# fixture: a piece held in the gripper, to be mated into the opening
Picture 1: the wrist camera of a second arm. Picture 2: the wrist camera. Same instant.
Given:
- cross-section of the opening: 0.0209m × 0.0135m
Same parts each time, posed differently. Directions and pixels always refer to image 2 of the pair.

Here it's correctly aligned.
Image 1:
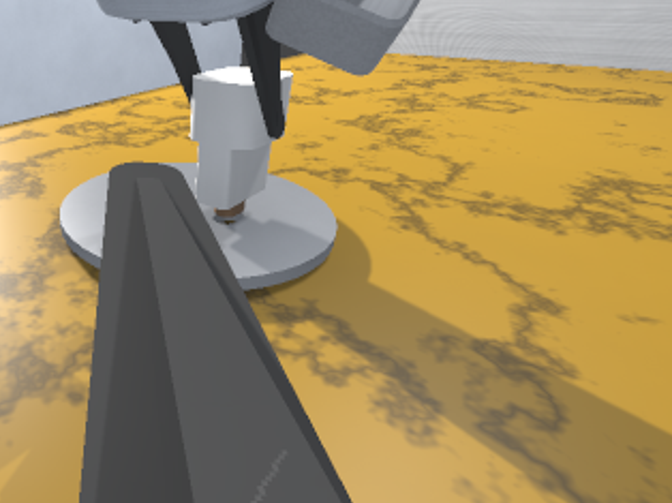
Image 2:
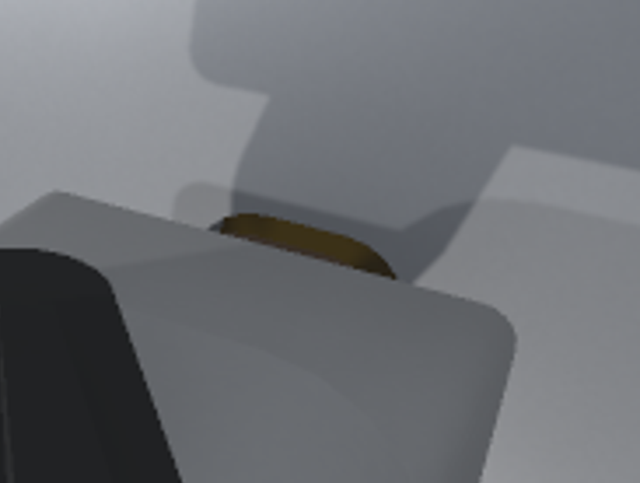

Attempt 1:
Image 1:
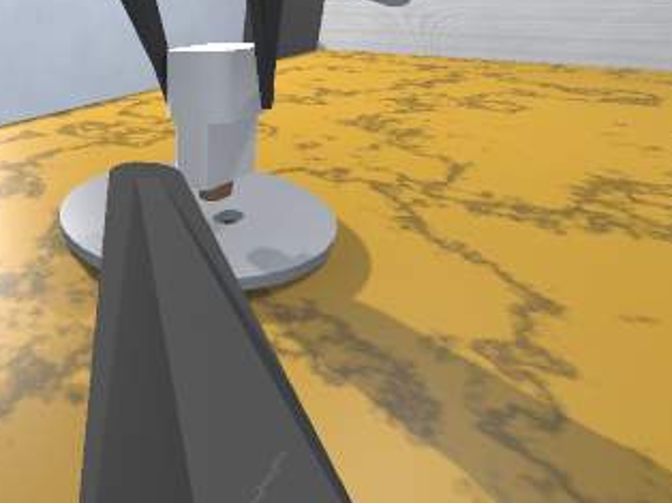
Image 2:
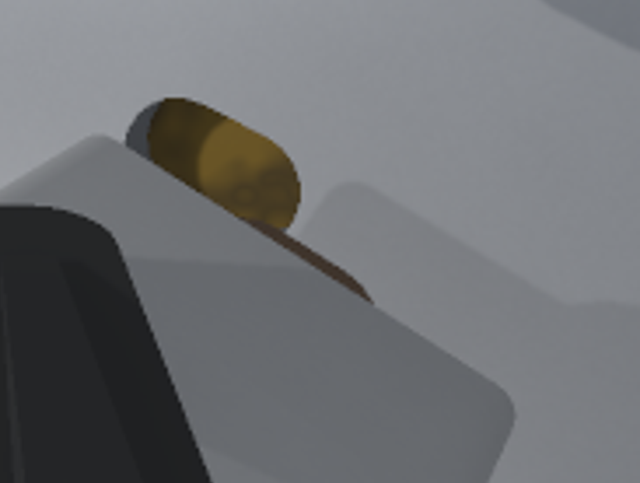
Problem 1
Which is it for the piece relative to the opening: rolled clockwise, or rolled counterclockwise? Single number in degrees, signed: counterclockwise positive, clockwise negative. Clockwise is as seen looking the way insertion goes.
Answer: -4
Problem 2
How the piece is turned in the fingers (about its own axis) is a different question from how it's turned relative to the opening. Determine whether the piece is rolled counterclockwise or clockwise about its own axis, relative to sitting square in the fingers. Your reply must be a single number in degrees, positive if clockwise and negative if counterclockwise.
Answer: +20

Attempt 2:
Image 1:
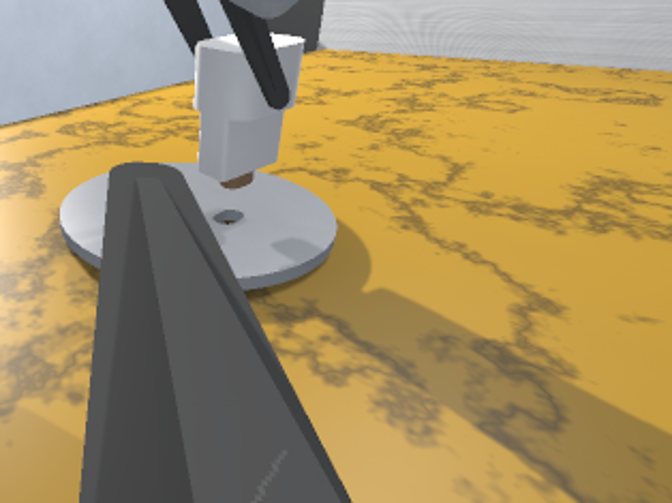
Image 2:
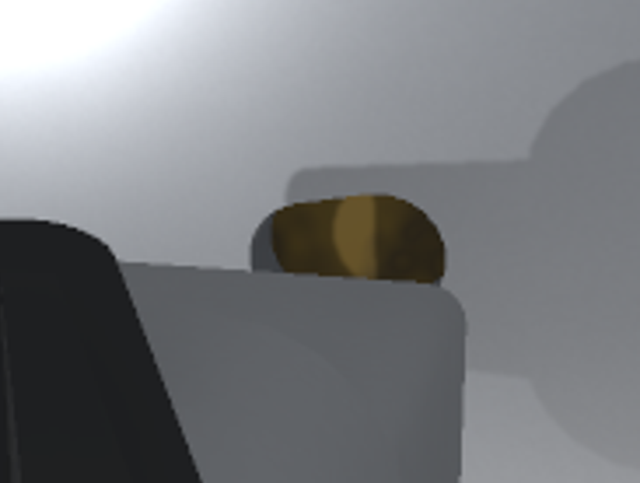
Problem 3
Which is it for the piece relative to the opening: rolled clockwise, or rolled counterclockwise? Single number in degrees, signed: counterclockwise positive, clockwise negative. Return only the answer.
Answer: -12
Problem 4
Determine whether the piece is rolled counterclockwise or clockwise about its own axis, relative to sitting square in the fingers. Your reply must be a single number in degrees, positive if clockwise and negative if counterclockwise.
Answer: -10

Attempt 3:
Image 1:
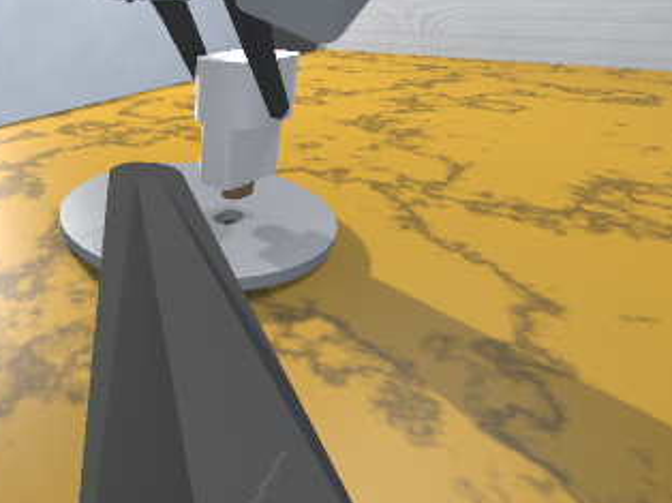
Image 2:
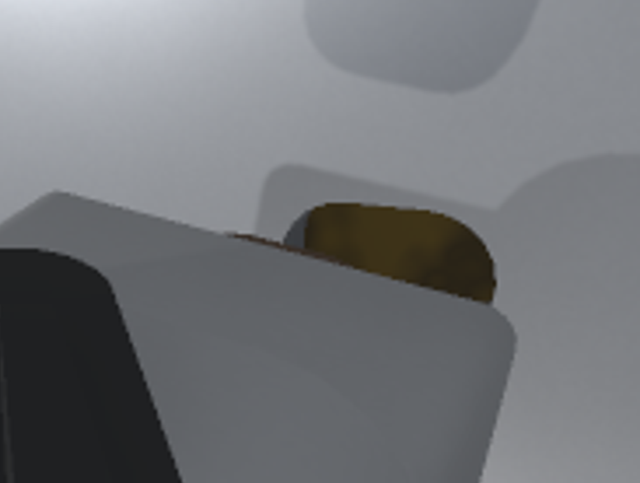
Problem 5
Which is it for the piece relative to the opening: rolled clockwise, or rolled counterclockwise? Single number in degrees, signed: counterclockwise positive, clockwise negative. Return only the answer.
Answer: -9
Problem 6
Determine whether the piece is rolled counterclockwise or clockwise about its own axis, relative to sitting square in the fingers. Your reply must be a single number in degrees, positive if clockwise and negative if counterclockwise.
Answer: 0

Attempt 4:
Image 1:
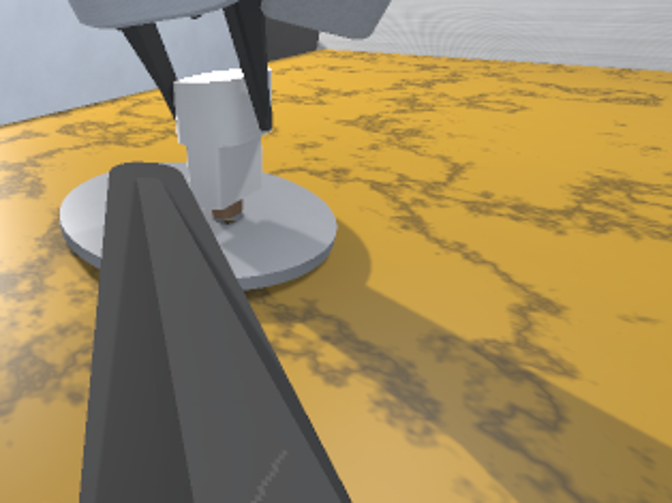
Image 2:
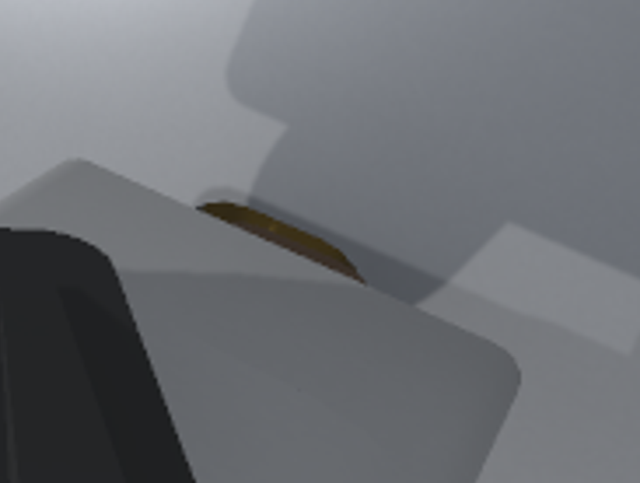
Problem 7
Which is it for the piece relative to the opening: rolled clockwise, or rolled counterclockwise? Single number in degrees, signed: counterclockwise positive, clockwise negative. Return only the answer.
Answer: -1
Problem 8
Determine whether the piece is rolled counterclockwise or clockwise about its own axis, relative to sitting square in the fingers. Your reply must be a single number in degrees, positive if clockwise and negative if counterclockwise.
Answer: +10
